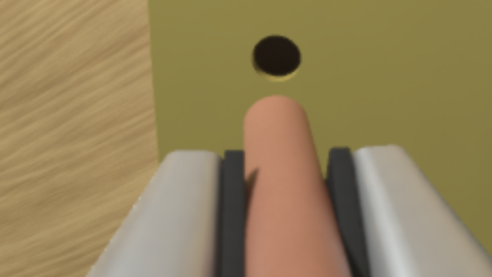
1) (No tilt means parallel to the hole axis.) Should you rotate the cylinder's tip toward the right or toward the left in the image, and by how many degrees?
Toward the right, 9°
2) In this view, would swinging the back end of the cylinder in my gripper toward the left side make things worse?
No
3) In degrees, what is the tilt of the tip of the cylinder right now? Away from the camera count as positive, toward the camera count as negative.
+4°
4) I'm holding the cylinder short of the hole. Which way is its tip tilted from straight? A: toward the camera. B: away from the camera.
B
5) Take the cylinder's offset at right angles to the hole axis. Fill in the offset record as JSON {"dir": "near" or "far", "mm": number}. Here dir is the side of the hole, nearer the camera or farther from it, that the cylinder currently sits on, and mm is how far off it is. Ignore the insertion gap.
{"dir": "near", "mm": 1.4}
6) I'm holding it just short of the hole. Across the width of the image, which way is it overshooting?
To the right.
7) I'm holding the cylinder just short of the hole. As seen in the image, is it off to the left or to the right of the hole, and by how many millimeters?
To the right, 4.0 mm
